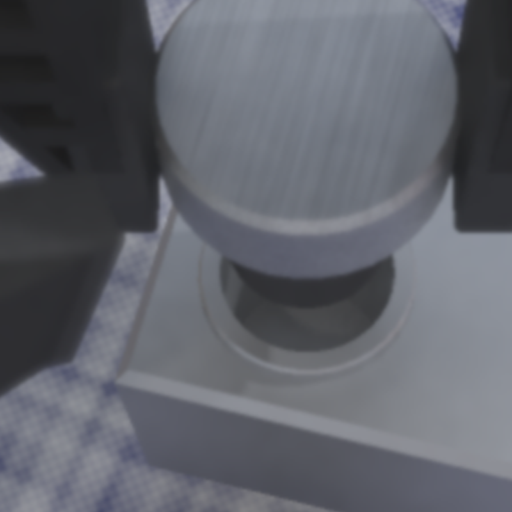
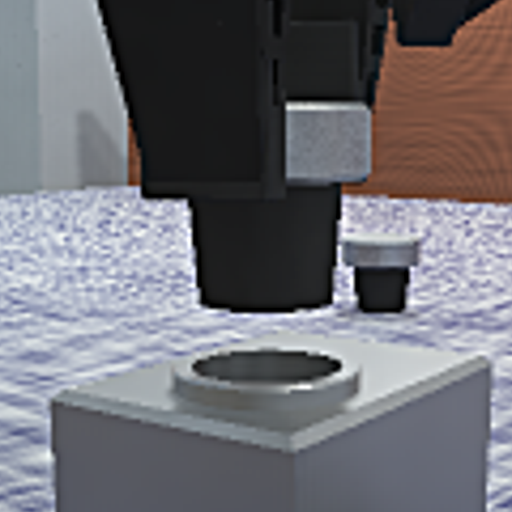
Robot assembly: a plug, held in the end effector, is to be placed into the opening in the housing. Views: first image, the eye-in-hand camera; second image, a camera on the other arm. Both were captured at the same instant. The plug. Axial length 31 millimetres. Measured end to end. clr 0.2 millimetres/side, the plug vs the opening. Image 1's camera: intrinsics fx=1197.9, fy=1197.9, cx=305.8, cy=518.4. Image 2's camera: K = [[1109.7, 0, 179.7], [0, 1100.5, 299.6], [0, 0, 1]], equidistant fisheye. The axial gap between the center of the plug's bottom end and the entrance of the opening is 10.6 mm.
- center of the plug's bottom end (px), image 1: [306, 233]
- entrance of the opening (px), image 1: [307, 271]
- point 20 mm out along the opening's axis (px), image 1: [307, 195]
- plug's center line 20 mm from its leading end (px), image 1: [306, 147]
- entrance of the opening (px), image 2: [266, 365]
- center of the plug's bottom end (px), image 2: [266, 301]
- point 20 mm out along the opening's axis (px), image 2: [265, 243]
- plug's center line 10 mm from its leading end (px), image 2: [265, 239]
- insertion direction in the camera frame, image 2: [0.02, 0.99, 0.16]
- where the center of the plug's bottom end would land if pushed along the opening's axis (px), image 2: [266, 365]
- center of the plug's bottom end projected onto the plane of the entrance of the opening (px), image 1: [306, 271]
